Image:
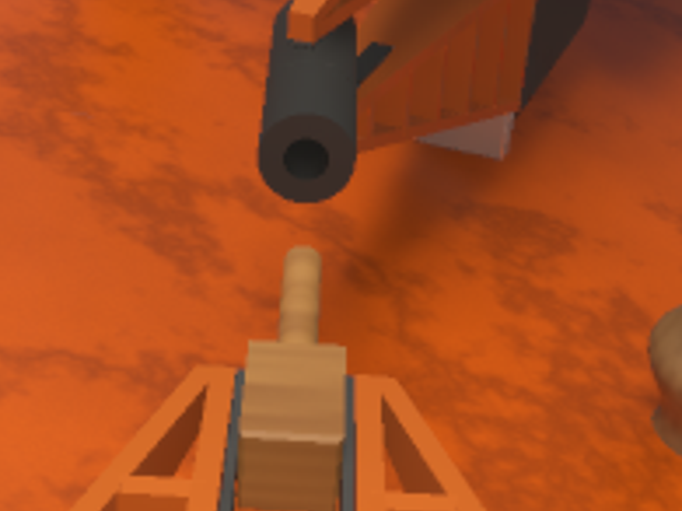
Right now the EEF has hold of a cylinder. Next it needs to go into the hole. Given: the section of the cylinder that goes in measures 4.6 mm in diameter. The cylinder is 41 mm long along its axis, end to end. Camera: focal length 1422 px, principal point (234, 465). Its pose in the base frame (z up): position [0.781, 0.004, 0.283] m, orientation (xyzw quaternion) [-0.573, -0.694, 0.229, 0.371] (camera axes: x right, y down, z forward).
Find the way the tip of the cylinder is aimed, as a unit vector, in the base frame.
[-1.00, 0.00, 0.01]

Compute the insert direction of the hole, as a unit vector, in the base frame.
[-1.00, 0.00, 0.01]

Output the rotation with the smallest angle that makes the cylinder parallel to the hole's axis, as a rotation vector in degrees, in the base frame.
[0, 0, 0]

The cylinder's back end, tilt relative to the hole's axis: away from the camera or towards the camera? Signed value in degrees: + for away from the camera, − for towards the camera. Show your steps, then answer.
Tip at (302, 262)
30 mm back along its center line: (292, 411)
If it were straight, that would be at (293, 411)
The difference has a component of 0.1 px towards the camera
At about 7.61 px/mm, that's 0.1 / 7.61 = 0.0 mm
Its back end leans asin(0.0 / 30) = 0° that way
Final answer: 0

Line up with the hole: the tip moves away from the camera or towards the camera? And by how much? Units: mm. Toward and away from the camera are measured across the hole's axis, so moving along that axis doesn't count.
Away, 3.7 mm

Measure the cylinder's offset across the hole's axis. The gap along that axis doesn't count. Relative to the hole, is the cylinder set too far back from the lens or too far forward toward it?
Too far forward toward the lens, 3.7 mm.

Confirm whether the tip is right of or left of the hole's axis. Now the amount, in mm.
Right, 0.4 mm

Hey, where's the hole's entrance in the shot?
(306, 159)

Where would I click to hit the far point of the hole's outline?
(304, 180)

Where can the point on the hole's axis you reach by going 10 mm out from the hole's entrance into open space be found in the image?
(303, 194)

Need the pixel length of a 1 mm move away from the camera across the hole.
6.5

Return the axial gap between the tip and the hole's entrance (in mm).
33.8 mm

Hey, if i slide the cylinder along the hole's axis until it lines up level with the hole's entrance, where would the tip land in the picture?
(310, 135)
